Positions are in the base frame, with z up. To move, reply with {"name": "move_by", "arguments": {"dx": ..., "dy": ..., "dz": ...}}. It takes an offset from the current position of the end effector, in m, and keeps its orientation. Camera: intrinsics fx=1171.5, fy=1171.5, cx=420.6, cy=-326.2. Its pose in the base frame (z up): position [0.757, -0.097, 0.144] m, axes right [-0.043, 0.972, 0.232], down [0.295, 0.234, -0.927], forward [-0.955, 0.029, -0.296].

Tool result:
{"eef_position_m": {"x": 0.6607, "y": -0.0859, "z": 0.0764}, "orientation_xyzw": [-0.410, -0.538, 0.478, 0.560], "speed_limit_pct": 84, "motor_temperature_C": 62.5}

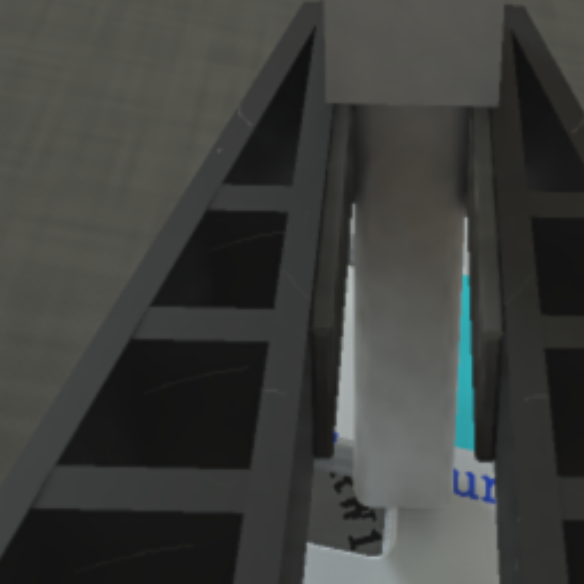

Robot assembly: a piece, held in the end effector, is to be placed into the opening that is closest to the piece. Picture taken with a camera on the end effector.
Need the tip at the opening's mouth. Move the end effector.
{"name": "move_by", "arguments": {"dx": 0.0030, "dy": -0.0055, "dz": -0.0028}}
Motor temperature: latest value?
62.5 C
